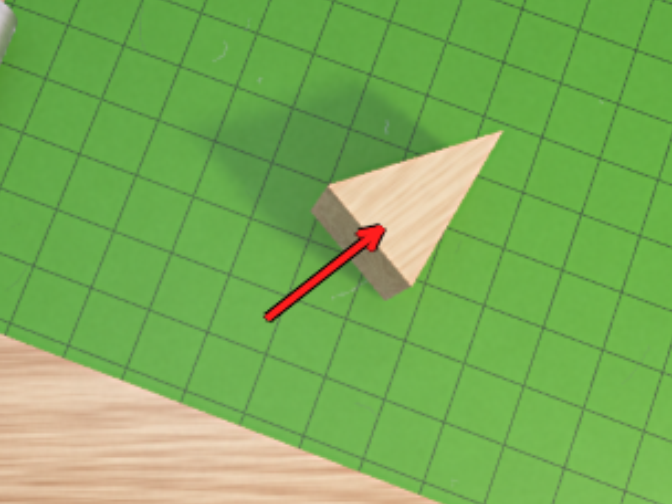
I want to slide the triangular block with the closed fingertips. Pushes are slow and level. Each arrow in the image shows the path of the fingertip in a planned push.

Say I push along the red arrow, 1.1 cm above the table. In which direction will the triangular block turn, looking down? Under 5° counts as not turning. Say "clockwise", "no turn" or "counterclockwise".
no turn
